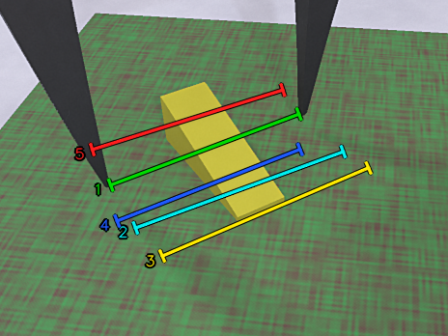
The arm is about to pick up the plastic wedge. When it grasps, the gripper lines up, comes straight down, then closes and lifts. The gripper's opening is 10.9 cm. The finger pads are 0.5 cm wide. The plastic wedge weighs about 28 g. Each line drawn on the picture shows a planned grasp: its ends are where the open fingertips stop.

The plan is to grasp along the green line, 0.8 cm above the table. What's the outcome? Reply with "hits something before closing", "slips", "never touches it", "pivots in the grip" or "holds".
holds
